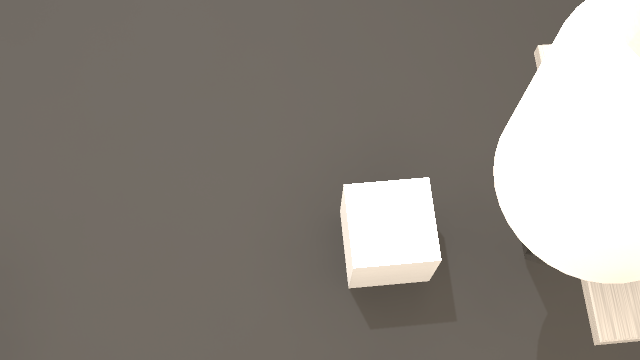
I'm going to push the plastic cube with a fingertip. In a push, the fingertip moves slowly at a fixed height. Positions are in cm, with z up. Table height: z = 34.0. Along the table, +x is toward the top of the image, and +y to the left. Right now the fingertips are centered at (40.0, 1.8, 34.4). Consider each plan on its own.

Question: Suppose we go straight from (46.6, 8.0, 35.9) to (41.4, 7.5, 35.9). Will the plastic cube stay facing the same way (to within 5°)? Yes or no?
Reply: Yes

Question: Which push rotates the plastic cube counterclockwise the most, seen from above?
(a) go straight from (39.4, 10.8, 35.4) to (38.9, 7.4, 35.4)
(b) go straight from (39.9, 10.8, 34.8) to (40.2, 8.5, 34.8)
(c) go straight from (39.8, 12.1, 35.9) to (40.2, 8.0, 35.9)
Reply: (a)

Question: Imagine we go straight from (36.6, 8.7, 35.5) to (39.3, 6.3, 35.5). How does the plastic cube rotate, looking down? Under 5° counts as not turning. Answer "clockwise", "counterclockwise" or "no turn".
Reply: counterclockwise

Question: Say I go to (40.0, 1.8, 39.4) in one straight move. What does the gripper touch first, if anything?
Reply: Nothing

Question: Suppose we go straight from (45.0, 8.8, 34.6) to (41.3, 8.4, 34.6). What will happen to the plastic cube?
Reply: It slides, and turns counterclockwise by about 10° (seen from above).
